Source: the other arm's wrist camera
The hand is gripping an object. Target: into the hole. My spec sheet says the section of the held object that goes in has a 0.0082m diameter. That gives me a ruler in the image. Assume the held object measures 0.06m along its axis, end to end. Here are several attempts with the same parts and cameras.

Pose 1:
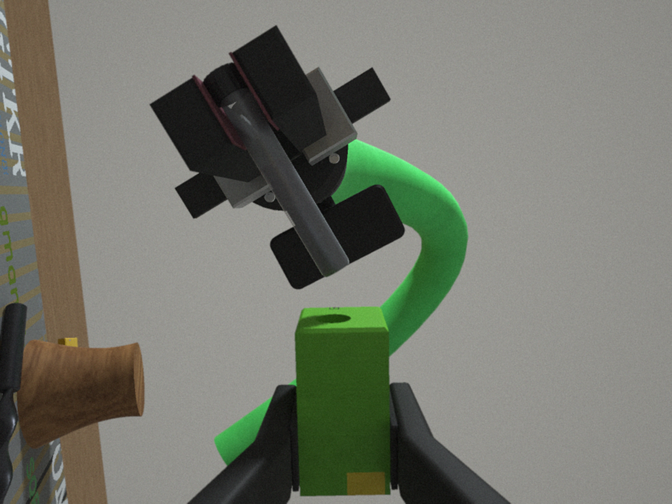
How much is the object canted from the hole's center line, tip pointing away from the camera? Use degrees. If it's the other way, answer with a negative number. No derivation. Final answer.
-2.5

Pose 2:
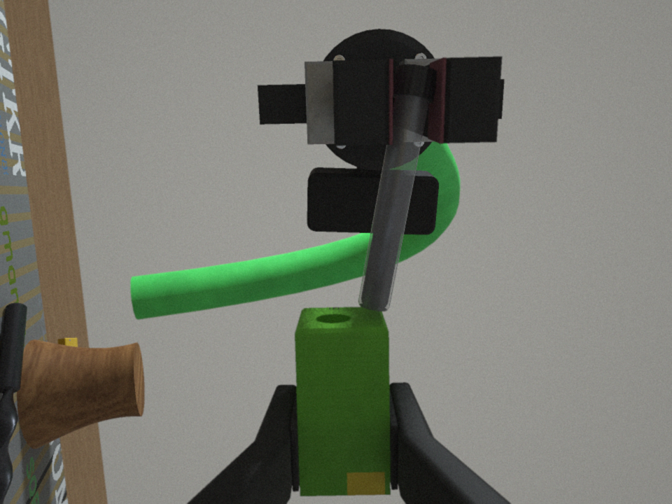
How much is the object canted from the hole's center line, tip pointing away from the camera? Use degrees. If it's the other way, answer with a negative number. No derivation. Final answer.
-0.5

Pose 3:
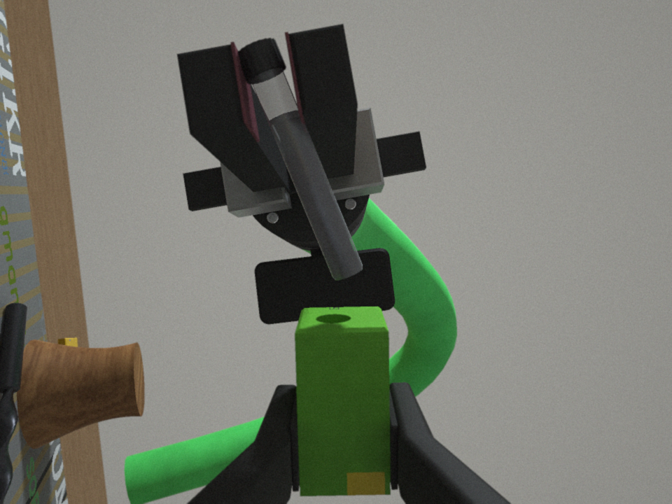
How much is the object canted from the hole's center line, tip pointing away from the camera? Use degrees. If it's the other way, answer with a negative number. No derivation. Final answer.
0.2

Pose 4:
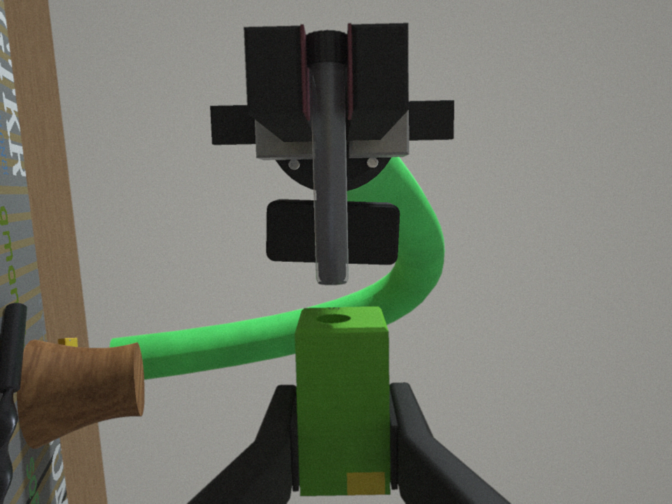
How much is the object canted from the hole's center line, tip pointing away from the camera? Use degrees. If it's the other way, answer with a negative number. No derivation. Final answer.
0.0

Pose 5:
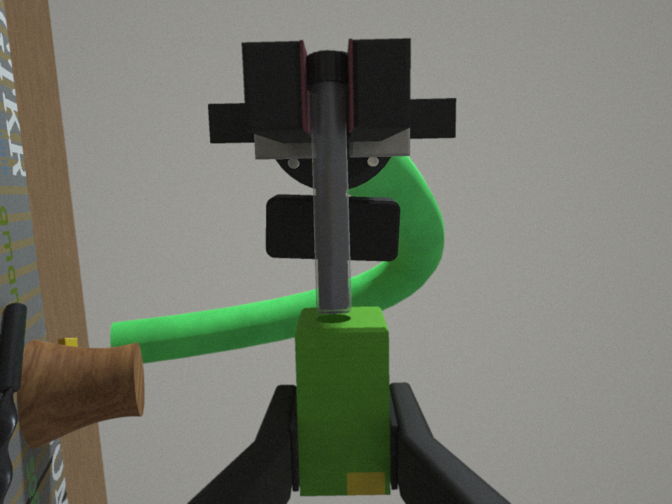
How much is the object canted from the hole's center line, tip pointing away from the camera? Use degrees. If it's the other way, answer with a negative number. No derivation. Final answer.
-8.8

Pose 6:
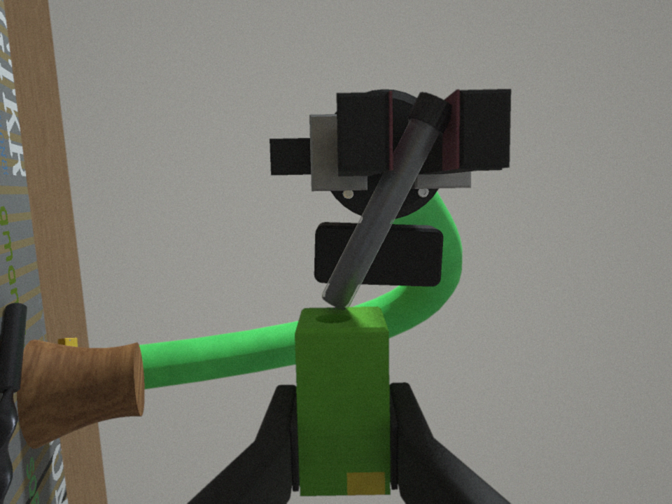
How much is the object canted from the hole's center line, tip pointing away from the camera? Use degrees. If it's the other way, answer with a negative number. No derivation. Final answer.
0.7

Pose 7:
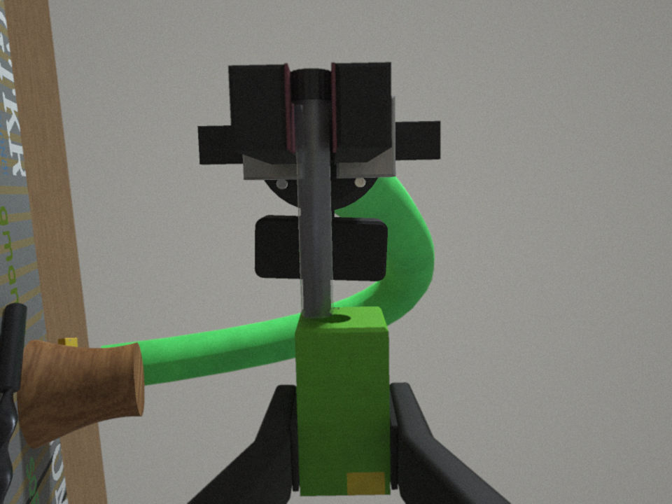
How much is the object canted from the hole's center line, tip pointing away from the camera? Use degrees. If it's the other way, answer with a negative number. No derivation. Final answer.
0.0

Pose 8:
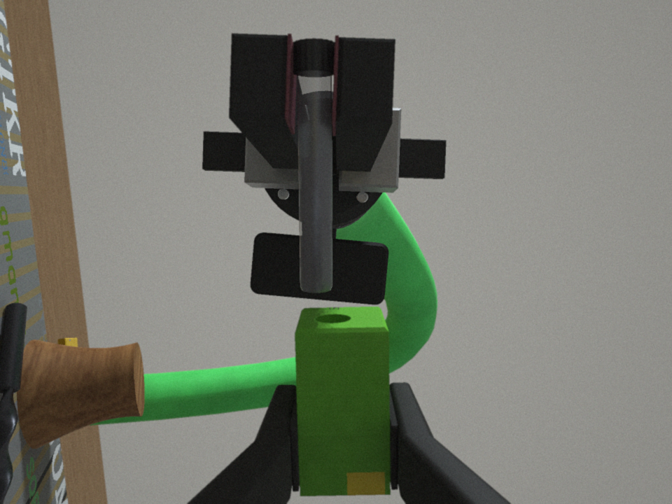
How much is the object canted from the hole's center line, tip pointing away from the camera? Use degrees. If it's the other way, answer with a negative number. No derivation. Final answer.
1.8
